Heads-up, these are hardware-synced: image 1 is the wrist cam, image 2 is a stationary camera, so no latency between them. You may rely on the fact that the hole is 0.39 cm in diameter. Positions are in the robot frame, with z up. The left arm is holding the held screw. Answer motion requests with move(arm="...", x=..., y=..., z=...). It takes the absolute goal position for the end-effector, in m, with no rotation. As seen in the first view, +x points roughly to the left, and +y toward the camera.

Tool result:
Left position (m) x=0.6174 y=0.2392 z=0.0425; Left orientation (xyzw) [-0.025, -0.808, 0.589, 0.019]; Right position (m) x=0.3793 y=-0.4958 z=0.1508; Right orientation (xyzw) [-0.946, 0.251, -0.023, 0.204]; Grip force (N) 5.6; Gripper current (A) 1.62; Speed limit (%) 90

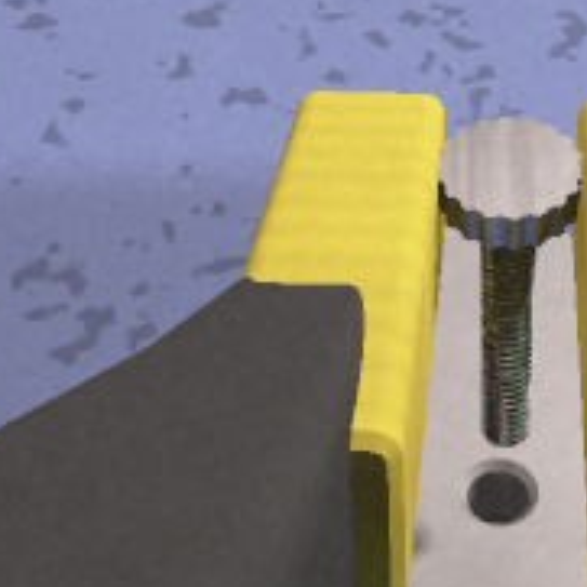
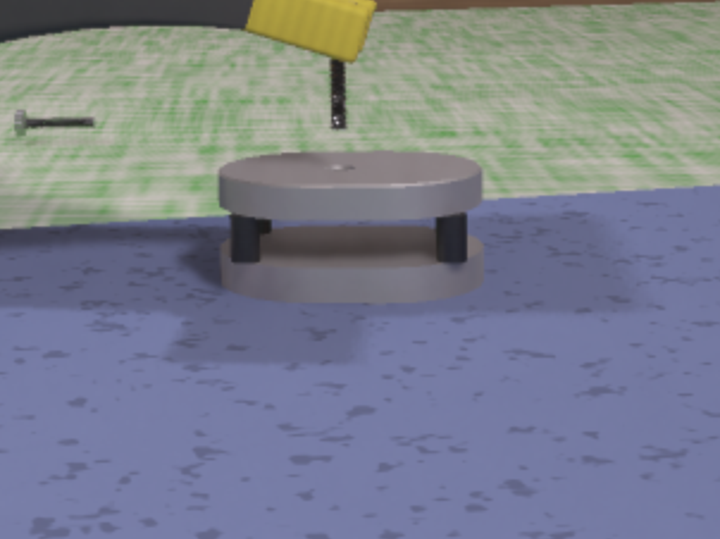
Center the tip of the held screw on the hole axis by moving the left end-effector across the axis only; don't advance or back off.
move(arm="left", x=0.6178, y=0.2392, z=0.0425)
